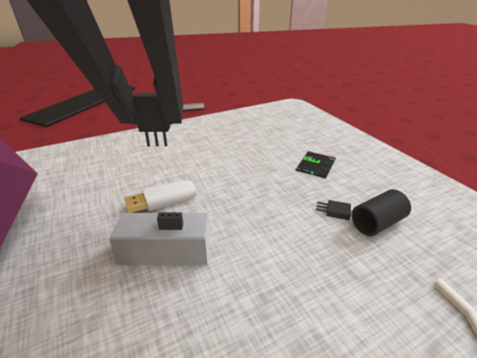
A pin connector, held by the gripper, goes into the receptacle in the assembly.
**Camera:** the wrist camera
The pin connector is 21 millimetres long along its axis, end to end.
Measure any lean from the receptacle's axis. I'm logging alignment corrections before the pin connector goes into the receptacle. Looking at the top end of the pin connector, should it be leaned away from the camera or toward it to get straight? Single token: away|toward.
toward

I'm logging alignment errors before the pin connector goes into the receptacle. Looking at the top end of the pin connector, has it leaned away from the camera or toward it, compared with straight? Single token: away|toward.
away

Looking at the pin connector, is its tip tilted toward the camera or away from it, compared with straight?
toward

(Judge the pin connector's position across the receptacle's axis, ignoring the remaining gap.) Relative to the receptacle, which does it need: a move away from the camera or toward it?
away

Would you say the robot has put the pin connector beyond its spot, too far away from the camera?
No

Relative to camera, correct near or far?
Far
